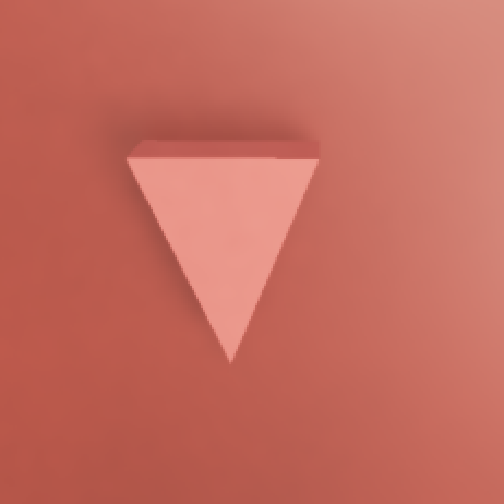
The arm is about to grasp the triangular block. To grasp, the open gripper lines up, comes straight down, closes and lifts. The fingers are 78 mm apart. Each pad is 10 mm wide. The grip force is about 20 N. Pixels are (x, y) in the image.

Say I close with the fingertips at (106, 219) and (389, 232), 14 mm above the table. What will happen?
It's held firmly, and lifts cleanly.
